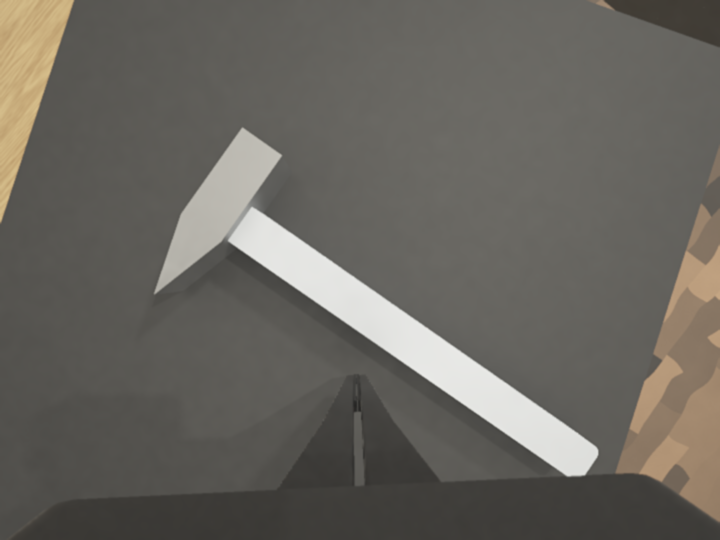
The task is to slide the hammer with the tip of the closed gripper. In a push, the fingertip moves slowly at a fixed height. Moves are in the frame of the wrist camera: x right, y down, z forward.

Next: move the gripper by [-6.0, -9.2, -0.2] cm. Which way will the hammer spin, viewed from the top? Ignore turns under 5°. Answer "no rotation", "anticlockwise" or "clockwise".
anticlockwise
